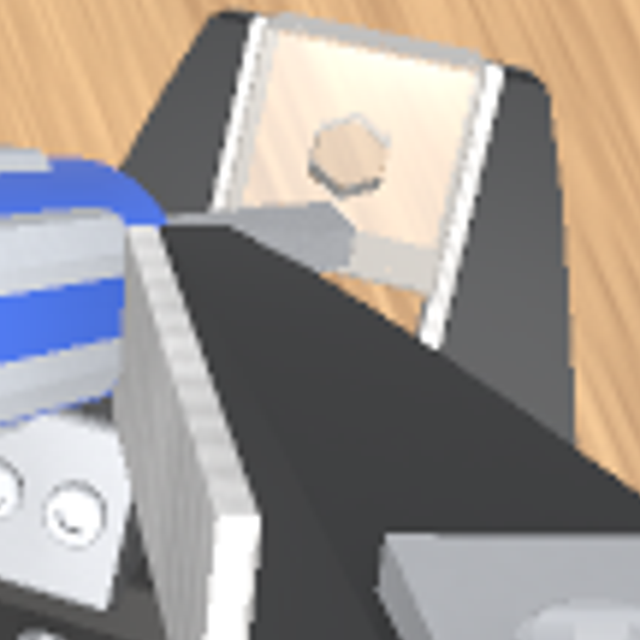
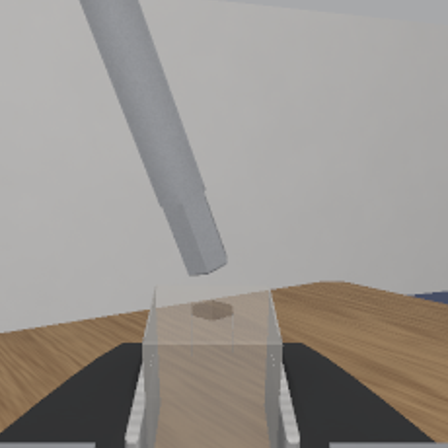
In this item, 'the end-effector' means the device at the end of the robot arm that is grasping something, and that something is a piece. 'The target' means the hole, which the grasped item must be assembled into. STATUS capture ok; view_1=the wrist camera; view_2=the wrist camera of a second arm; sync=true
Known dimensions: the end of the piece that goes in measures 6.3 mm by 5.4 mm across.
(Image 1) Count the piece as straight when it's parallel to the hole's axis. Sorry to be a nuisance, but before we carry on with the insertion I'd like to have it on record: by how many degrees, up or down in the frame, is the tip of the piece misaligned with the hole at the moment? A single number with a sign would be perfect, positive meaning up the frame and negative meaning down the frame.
-5°
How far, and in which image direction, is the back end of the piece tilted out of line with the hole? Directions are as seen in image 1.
19° to the left
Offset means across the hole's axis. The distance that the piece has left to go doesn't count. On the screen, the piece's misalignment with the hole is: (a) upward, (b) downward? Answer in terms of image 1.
(b) downward
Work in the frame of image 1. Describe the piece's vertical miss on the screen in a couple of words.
Too far down
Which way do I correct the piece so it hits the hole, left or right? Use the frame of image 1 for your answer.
right
